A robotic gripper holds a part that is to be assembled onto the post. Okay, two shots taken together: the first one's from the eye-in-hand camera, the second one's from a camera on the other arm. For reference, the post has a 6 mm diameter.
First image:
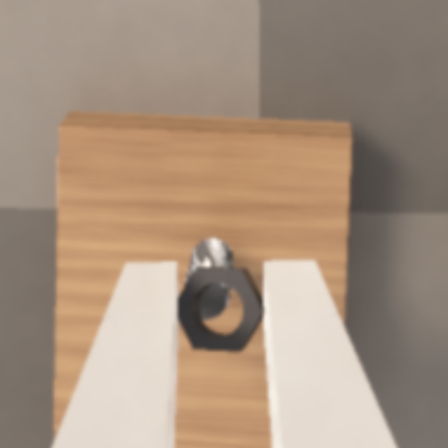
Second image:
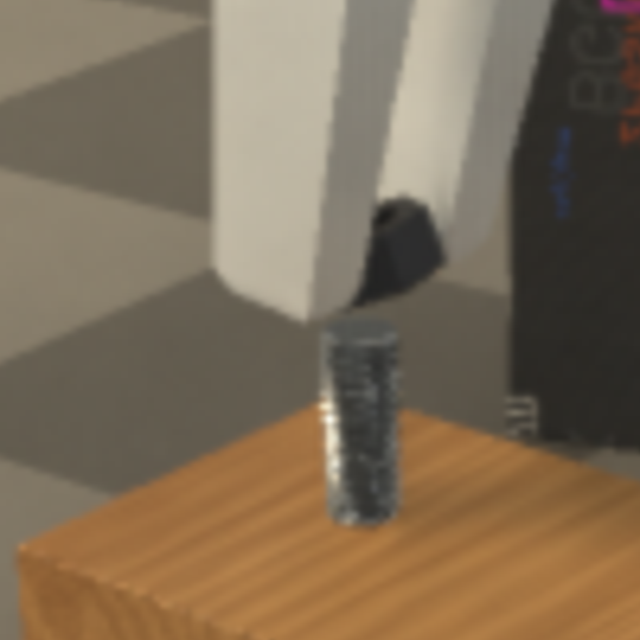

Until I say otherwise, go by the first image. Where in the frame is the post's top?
(205, 298)
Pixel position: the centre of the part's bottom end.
(224, 307)
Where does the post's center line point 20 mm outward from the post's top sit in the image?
(194, 360)
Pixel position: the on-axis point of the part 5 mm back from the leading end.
(217, 309)
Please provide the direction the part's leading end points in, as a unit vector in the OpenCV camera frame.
[0.20, 0.17, 0.96]
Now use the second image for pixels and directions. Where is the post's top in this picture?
(360, 329)
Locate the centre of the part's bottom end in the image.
(379, 284)
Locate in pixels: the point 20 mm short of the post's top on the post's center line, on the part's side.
(355, 77)
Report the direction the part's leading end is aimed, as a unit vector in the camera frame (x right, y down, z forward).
[0.35, 0.89, 0.31]
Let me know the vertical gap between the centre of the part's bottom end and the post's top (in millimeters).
2.9 mm
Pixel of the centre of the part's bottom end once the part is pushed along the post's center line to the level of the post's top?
(380, 319)
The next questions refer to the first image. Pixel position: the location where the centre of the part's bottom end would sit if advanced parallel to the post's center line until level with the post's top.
(225, 299)
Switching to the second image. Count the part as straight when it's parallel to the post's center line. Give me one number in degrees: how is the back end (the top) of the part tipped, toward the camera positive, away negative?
-5°
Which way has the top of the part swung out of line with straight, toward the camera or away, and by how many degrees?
Away from the camera, 5°
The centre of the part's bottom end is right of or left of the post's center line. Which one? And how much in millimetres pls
Right, 1.6 mm
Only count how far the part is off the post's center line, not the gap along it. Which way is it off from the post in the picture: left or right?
Right
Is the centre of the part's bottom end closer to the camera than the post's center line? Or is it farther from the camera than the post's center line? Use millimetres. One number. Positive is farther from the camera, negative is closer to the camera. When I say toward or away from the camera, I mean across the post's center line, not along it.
1.9
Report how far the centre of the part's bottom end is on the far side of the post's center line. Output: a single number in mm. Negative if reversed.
1.9
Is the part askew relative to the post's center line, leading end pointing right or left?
Right
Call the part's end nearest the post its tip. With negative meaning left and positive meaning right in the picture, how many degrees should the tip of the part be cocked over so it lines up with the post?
-17°
